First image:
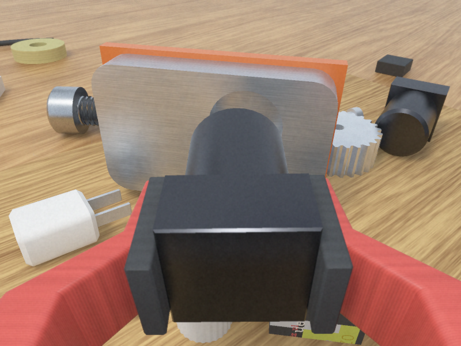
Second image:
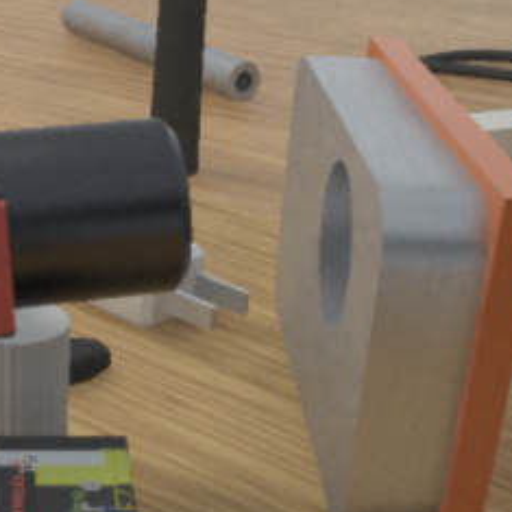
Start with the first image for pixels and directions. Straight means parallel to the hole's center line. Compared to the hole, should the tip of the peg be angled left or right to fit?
Right.
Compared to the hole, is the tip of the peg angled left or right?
Left.
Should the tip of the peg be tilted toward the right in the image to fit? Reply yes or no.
yes
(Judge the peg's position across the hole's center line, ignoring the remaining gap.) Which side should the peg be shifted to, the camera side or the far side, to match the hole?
The far side, 7.6 mm.
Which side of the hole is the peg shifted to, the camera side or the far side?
The camera side, 7.6 mm.
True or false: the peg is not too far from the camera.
True
